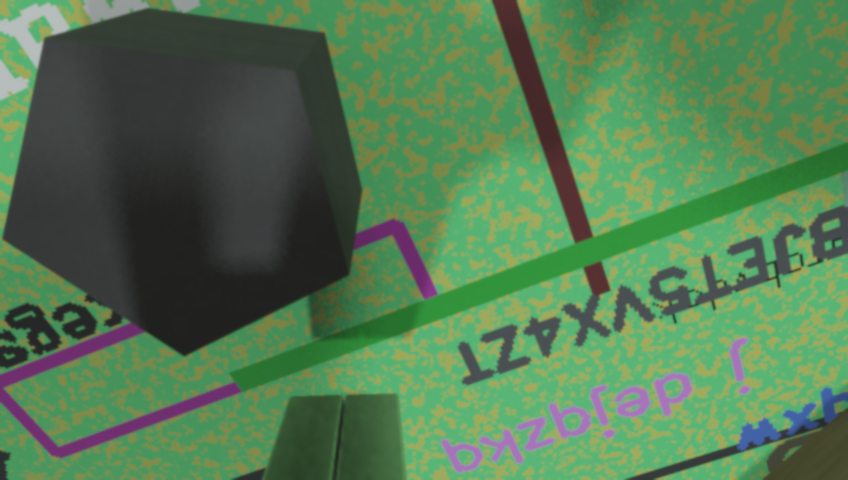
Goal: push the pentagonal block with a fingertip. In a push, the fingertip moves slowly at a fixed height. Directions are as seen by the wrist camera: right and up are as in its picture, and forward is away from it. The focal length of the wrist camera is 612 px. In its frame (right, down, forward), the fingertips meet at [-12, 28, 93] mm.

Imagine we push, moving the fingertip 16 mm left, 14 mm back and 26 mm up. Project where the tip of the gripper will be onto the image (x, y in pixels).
[211, 250]

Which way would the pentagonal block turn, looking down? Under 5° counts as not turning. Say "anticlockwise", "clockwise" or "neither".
clockwise
